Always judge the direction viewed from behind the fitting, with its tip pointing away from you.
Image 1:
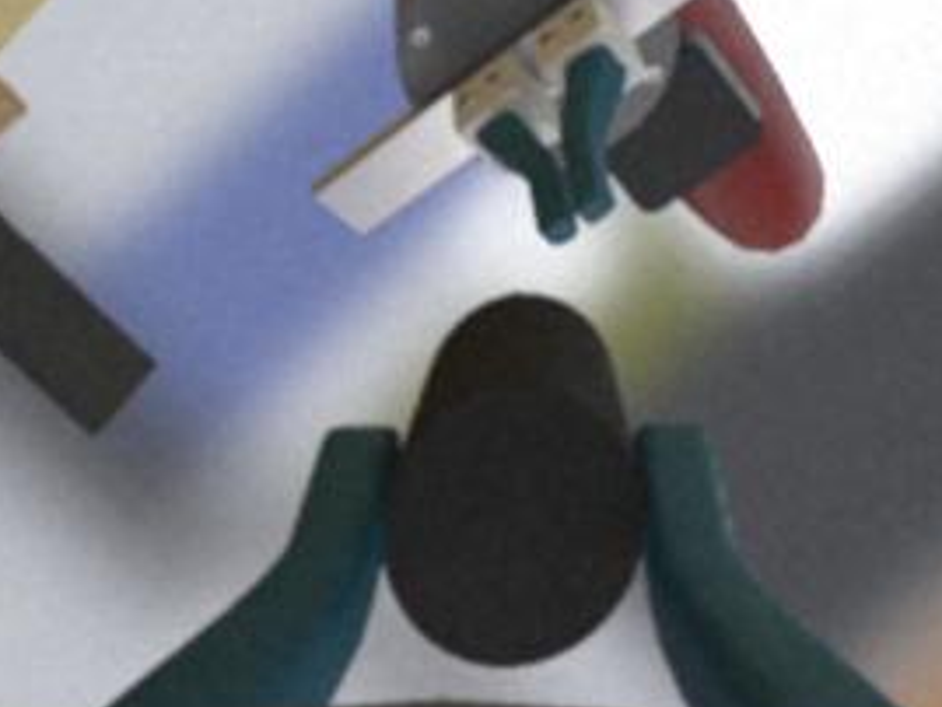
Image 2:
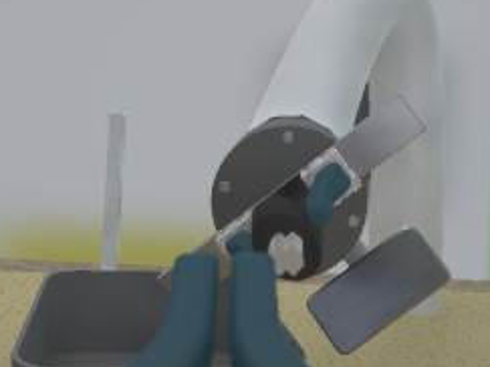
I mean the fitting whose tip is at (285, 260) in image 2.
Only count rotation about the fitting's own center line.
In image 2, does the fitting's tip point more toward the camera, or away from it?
Toward
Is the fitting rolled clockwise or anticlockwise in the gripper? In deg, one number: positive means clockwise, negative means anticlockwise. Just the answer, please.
+9.5
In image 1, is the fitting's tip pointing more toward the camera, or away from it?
Away
